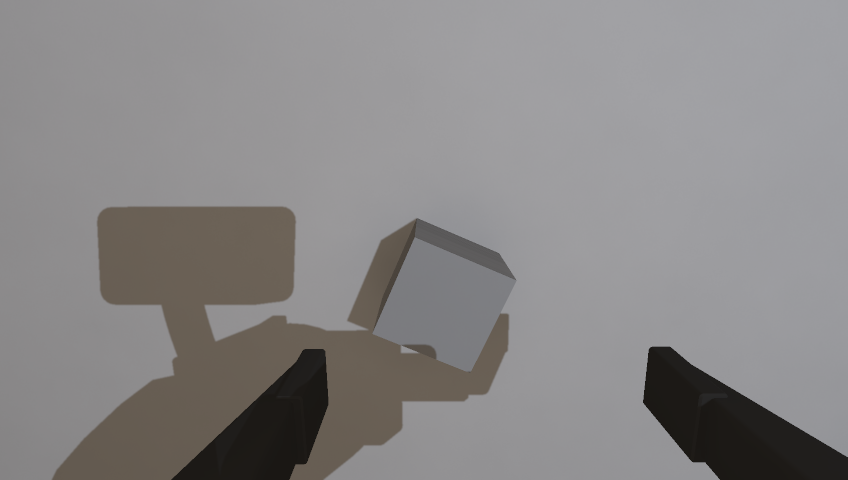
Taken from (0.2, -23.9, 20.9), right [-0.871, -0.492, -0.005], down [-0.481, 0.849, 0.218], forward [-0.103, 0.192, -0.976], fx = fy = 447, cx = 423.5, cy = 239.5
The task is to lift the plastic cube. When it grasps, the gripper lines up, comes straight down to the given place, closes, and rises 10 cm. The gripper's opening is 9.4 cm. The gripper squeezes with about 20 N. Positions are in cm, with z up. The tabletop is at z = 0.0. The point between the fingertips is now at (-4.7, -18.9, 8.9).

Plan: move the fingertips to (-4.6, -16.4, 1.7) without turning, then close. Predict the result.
It slips out as the fingers close.

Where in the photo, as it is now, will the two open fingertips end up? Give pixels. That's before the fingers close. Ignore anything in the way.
(334, 337) and (537, 336)

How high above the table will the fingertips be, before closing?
1.7 cm
